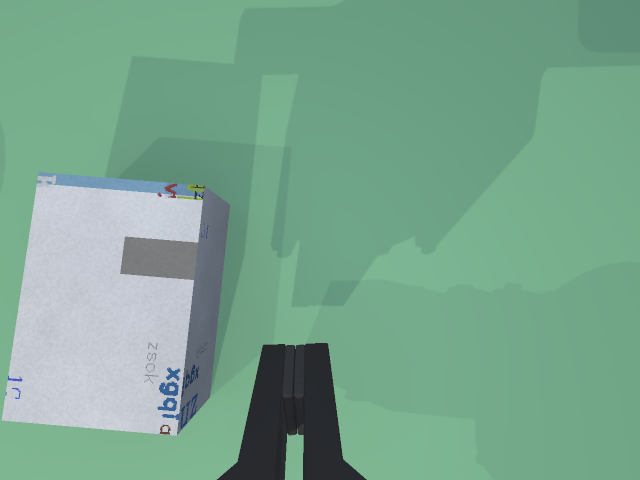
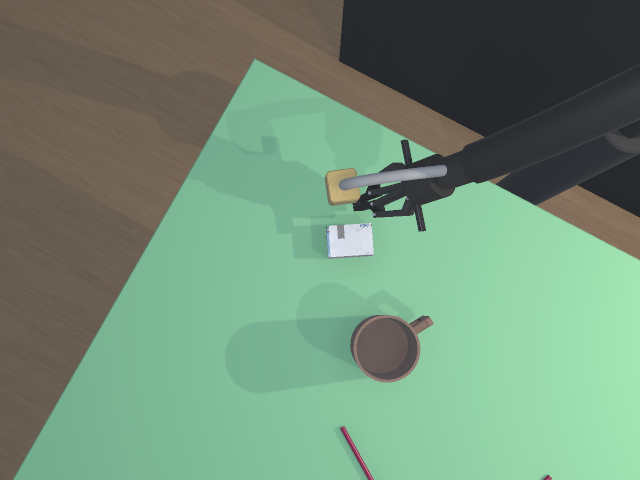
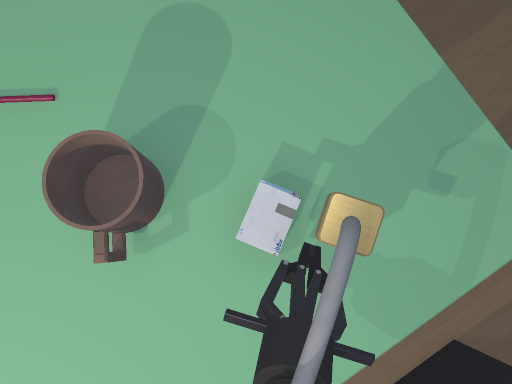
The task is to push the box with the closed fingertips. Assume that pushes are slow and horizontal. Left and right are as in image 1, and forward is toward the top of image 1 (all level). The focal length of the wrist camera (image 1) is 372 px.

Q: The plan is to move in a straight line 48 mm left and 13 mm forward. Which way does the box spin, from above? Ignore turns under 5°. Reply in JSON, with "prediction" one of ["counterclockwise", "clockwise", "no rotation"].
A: {"prediction": "clockwise"}
